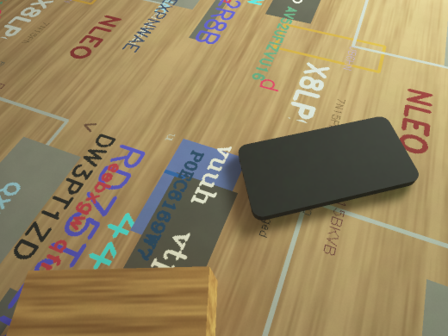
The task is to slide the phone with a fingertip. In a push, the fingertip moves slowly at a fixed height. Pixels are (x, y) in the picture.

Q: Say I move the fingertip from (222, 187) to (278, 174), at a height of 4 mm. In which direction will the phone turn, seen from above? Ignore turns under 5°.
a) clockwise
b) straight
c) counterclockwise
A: b
